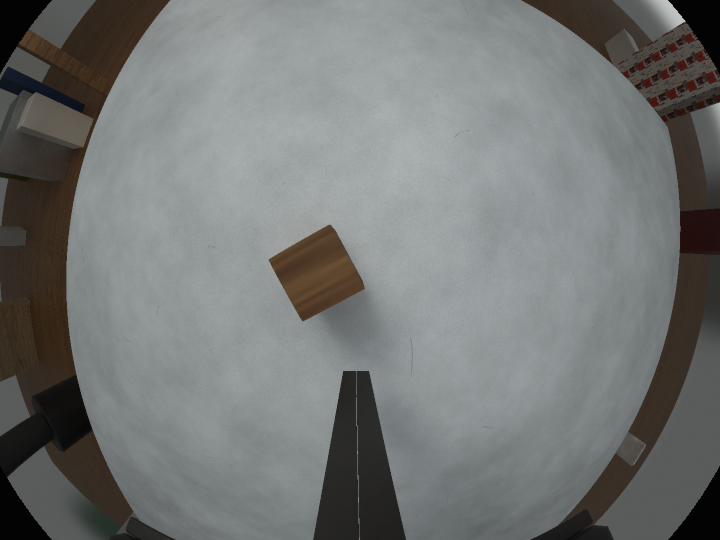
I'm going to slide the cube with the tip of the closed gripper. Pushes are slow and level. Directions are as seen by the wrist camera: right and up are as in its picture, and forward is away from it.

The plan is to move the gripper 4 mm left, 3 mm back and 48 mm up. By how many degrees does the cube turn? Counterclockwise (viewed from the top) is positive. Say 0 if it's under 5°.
48

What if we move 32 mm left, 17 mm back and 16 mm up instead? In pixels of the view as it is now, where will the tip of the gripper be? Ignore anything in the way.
[262, 359]

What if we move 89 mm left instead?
[175, 364]
